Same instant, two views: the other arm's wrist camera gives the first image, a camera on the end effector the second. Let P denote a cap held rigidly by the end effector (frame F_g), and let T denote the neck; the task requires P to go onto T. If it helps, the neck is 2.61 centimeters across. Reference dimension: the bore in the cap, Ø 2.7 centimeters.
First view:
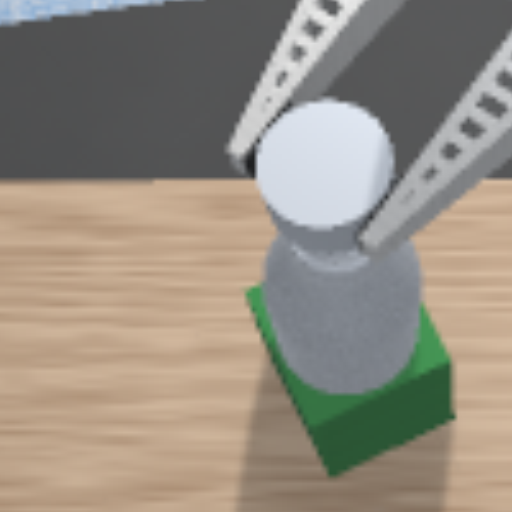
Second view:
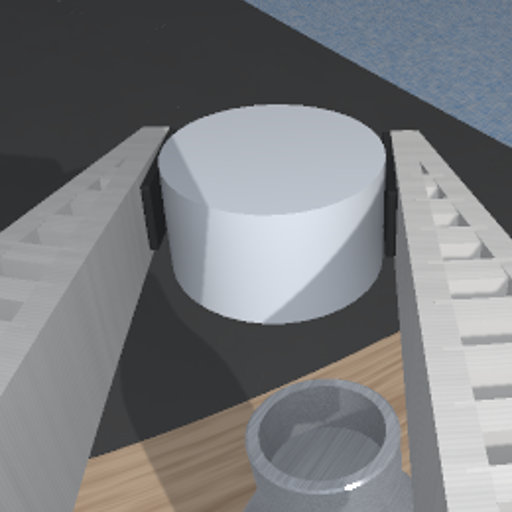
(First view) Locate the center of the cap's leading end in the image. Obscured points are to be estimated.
(331, 193)
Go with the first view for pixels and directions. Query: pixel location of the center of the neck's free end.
(336, 225)
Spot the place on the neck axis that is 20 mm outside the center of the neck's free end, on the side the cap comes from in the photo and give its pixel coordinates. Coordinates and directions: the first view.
(333, 197)
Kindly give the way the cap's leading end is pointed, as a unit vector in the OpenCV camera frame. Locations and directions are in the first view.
[0.00, 0.34, 0.94]
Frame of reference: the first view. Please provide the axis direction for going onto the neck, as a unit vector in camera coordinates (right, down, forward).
[-0.06, 0.31, 0.95]
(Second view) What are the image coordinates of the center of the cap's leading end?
(277, 255)
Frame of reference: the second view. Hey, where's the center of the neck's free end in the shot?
(321, 431)
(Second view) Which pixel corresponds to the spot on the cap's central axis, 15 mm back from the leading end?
(272, 166)
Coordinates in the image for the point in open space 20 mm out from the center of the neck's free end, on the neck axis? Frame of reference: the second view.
(310, 353)
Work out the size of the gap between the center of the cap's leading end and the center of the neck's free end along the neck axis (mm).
36.3 mm
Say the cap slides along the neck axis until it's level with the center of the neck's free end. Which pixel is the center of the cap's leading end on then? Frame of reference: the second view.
(303, 413)
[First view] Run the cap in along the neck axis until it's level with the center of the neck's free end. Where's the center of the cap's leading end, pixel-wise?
(337, 244)
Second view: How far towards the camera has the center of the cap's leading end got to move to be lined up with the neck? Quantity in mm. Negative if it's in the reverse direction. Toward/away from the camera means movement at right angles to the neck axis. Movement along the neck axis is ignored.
4.5
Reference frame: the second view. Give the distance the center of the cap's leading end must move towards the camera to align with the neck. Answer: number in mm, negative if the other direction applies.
4.5
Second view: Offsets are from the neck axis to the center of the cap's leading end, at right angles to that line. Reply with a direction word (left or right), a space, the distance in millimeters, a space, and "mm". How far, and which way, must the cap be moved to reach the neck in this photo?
right 2.6 mm
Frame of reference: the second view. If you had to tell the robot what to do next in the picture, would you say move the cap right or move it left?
I'd say move it right.
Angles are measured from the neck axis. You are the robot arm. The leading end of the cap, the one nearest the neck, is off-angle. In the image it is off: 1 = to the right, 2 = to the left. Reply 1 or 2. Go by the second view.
2
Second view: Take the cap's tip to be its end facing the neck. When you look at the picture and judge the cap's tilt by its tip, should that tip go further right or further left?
The tip should go further right.
